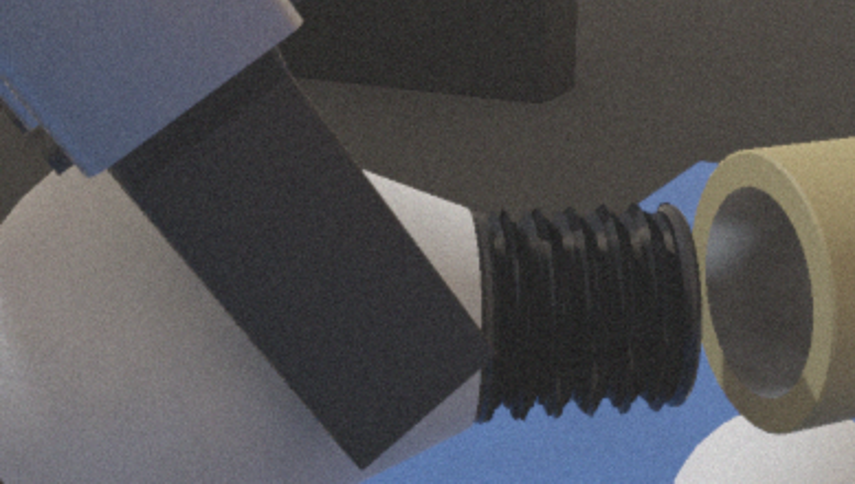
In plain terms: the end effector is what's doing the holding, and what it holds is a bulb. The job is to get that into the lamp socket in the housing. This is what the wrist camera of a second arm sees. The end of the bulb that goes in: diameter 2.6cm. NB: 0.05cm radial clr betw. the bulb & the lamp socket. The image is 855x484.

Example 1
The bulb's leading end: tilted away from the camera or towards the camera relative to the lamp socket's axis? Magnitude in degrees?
towards, 13 degrees
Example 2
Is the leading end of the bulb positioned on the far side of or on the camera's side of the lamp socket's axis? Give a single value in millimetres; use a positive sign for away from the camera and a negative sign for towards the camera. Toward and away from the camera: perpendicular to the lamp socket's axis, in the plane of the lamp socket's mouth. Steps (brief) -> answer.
Leading end at (678, 304), lamp socket at (756, 291)
Gap along the axis ≈ 10.6 mm
Pushed straight in, it lands at (751, 292)
Its miss has a component of 5.3 px away from the camera
Scale that way ≈ 3.86 px/mm
Offset = 5.3 / 3.86 = 1.4 mm
So: 1.4
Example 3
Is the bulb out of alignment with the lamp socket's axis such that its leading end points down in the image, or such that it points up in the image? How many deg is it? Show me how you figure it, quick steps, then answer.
Leading end at (678, 304)
50 mm back along its center line: (253, 329)
If it were straight, that would be at (272, 372)
The difference has a component of 46.6 px up in the image
At about 9.03 px/mm, that's 46.6 / 9.03 = 5.2 mm
Its tail end leans asin(5.2 / 50) = 6° that way, so its leading end points down in the image
So: down, 6 degrees
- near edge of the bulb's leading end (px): (701, 298)
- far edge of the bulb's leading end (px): (657, 310)
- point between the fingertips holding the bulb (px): (336, 321)
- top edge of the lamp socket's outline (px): (741, 187)
